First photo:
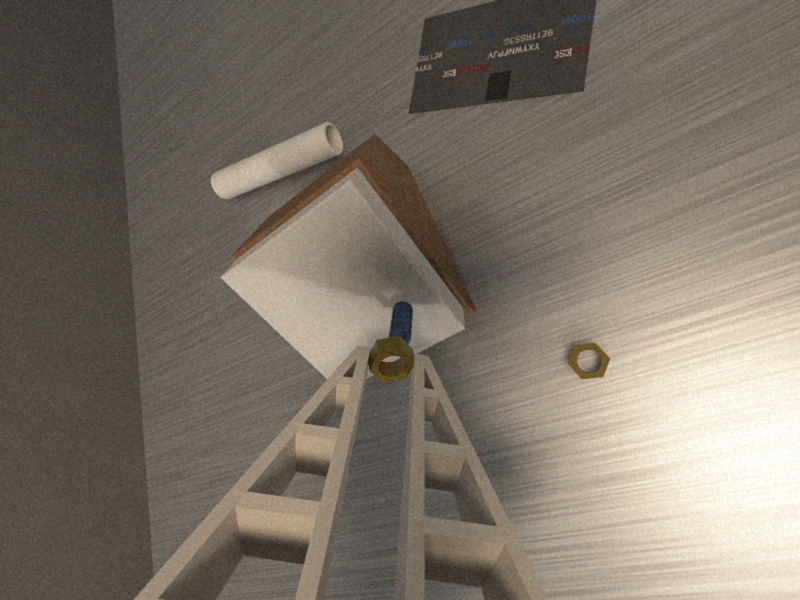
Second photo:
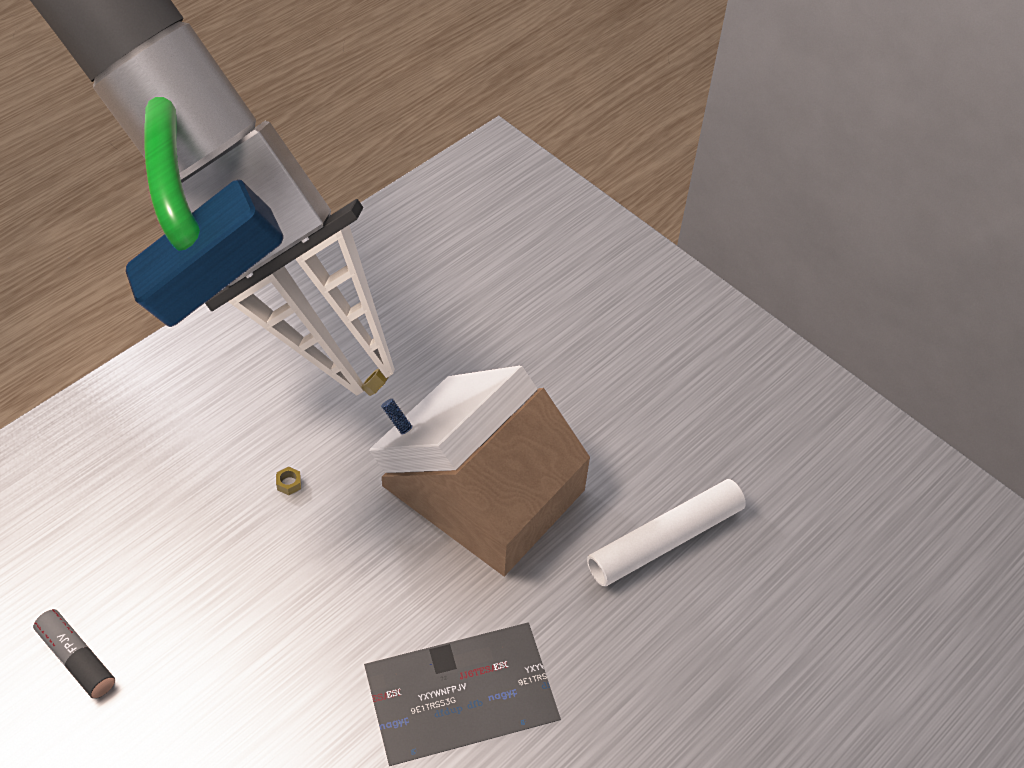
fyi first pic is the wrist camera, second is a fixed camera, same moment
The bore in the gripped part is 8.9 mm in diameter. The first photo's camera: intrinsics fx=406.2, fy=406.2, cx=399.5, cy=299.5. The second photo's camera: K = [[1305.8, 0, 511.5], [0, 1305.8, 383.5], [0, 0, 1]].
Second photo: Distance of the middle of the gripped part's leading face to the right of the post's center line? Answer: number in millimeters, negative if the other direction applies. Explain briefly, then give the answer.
Leading end at [379, 386], post at [386, 402]
Gap along the axis ≈ 10.0 mm
Pushed straight on, it lands at [390, 401]
Its miss has a component of 3.8 px to the right
Scale that way ≈ 1.92 px/mm
Offset = 3.8 / 1.92 = 2.0 mm
Final answer: 2.0

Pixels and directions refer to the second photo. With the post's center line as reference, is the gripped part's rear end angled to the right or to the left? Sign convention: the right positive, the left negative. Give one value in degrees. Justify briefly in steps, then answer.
Leading end at [379, 386]
10 mm back along its center line: [365, 373]
If it were straight, that would be at [369, 371]
The difference has a component of 3.9 px to the left
At about 1.94 px/mm, that's 3.9 / 1.94 = 2.0 mm
Its rear end leans asin(2.0 / 10) = 12° that way, so its leading end points to the right
Final answer: -12

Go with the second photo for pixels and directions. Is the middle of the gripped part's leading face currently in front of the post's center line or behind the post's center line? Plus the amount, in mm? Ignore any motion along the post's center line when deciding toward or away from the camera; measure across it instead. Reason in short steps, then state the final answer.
The second photo: leading end at [379, 386], post at [386, 402]
The first photo: leading end at [390, 352], post at [399, 339]
Let g be the gap along the axis, d the offset away from the second photo's camera, and s the offset to the right in the second photo
s ≈ 2.0 mm
In the second photo it looks 8.9 mm out along the axis: 0.97 g + 0.25 d = 8.9
In the first photo it looks 4.5 mm out along the axis: 0.62 g + 0.76 d + 0.21 s = 4.5
Solving: g = 9.9 mm, d = -2.7 mm
Final answer: in front, 2.7 mm

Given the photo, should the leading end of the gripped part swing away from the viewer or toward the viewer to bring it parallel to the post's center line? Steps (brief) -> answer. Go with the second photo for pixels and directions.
If it were straight, the gripped part would be seen about 76° from end-on
It's seen about 81° from end-on
Its rear end leans 81 - 76 = 5° away from the viewer, so its leading end points toward the viewer
Final answer: away
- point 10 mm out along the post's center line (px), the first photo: [397, 357]
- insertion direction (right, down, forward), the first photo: [0.07, -0.53, 0.84]
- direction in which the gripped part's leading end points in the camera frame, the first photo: [-0.15, -0.57, 0.81]
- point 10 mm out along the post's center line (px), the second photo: [376, 387]
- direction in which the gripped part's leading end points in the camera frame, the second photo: [0.71, 0.67, 0.23]
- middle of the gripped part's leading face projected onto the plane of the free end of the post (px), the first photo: [392, 333]

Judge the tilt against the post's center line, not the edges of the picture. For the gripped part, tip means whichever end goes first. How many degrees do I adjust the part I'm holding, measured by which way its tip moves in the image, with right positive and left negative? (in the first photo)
13°

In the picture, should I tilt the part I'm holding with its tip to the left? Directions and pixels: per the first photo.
No
